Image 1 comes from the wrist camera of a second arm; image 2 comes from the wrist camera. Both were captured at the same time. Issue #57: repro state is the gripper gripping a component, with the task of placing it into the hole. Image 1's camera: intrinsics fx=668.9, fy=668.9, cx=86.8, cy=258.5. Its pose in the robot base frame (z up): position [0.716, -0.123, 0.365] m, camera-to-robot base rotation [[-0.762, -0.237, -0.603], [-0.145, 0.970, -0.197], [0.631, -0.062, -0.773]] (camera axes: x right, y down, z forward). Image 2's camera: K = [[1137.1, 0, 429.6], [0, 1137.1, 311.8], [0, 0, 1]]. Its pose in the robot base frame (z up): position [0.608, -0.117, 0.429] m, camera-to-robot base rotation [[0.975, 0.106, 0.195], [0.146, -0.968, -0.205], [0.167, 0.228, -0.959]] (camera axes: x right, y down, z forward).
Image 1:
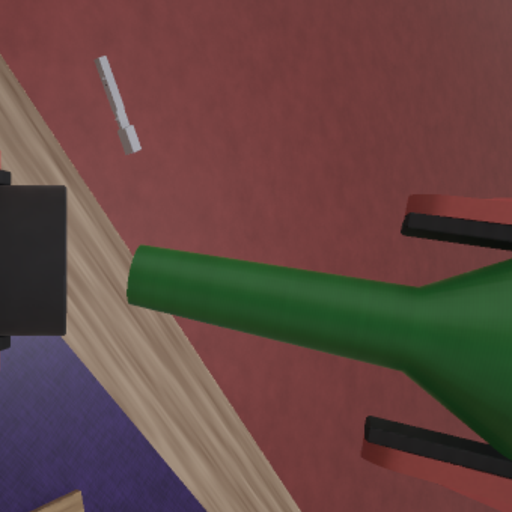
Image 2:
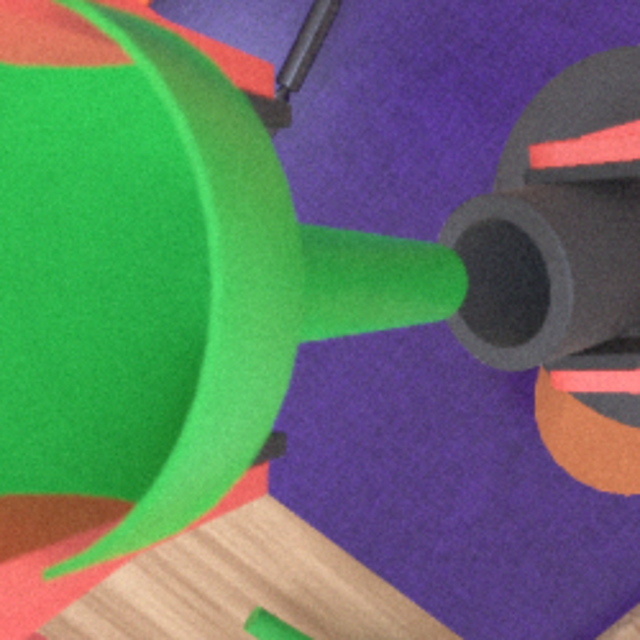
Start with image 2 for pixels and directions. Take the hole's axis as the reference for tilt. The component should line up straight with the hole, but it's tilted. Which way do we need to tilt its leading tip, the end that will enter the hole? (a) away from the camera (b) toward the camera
b

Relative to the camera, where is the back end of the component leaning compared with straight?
Toward the camera

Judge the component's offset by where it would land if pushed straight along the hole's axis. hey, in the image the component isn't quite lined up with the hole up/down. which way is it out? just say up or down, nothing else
up

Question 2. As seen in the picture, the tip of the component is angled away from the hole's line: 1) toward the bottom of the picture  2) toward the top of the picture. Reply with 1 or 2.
1

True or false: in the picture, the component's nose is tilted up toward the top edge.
False
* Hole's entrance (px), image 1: [66, 260]
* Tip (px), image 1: [136, 274]
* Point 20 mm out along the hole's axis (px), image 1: [182, 261]
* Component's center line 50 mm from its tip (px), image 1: [449, 337]
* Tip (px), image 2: [430, 282]
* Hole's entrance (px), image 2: [497, 283]
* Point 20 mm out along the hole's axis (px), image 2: [399, 311]
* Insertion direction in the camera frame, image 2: [0.68, -0.20, 0.70]
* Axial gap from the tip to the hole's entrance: 12 mm
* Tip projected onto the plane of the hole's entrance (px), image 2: [488, 267]
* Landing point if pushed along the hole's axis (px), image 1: [66, 274]

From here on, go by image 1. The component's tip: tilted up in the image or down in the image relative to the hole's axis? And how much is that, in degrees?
Up, 11°
